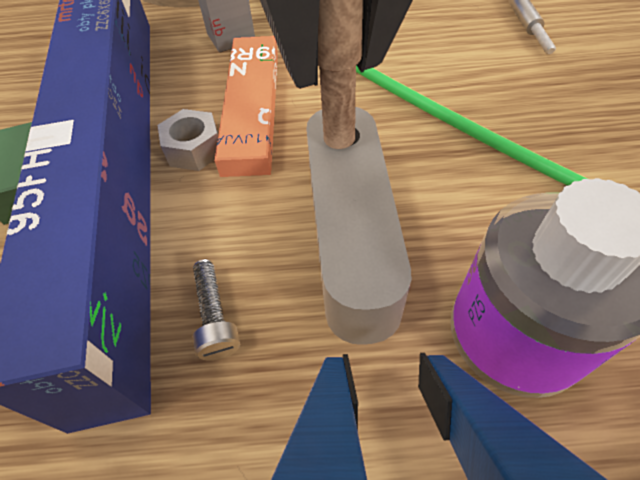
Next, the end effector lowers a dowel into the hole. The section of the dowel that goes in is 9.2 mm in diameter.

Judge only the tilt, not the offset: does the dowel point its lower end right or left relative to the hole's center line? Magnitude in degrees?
0.7 degrees right
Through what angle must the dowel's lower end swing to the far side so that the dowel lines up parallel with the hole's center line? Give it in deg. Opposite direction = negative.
-0.8
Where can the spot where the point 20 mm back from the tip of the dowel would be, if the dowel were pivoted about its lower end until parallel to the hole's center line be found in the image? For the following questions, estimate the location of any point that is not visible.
(338, 79)
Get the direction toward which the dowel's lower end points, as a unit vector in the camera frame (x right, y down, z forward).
[0.05, 0.56, 0.83]
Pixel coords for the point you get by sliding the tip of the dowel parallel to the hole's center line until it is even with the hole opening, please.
(339, 141)
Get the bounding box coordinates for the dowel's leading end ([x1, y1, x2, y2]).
[323, 126, 355, 148]
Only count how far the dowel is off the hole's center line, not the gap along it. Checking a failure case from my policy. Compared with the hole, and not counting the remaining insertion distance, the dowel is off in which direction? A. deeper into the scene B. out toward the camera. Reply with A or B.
B
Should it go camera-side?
No.
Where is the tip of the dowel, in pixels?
(339, 137)
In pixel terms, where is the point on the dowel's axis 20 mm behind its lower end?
(337, 79)
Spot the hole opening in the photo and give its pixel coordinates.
(344, 135)
